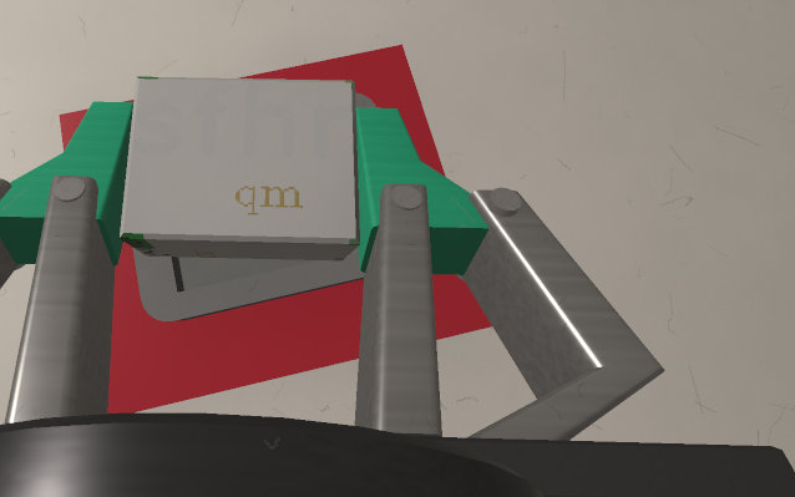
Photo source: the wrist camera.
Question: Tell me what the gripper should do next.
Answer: Turn the held piece 14° counterclockwise, as seen from its upper end. Then slide it straight in.

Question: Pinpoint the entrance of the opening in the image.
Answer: (248, 209)

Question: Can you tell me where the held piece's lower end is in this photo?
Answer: (246, 189)

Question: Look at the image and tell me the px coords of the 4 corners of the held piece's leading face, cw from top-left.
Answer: (163, 126), (335, 129), (337, 257), (152, 252)

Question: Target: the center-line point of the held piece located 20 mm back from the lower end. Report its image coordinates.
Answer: (243, 161)

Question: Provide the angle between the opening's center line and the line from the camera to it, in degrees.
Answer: 11°

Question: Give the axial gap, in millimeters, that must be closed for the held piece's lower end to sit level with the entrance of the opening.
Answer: Can't tell exactly from nearly end-on: roughly 12 to 27 mm. A side view would settle it.

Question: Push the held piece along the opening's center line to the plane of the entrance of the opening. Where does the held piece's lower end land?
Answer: (249, 209)

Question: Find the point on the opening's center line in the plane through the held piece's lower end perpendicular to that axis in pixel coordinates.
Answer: (246, 189)
